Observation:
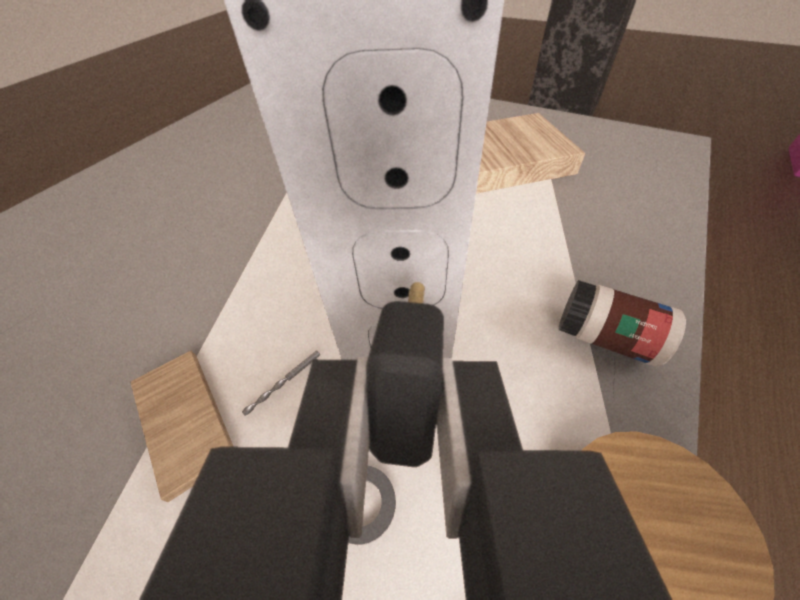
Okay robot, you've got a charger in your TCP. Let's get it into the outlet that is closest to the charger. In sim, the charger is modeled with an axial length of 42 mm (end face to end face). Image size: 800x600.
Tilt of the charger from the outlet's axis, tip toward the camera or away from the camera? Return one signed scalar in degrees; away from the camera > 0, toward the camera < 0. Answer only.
17
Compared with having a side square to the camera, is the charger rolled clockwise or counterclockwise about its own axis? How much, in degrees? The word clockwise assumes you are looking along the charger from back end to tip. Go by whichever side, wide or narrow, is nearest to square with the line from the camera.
counterclockwise, 4 deg
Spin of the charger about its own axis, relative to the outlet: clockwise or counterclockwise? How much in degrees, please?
clockwise, 2 deg
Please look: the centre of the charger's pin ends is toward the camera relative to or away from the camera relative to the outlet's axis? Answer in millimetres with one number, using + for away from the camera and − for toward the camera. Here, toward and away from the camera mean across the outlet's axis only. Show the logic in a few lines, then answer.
Tip at [416, 313], outlet at [401, 274]
Gap along the axis ≈ 15.0 mm
Pushed straight in, it lands at [415, 277]
Its miss has a component of 3.4 px away from the camera
Scale that way ≈ 2.01 px/mm
Offset = 3.4 / 2.01 = 1.7 mm
=> 1.7
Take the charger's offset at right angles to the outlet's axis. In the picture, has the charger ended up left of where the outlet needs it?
No
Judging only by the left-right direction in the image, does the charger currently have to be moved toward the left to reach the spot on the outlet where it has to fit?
Yes
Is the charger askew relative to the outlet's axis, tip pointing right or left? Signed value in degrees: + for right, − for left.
6
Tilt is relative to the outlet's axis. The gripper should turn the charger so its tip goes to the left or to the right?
So the tip goes to the left.
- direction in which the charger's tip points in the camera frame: [0.12, -0.55, 0.83]
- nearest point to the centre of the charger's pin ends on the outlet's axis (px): [400, 309]
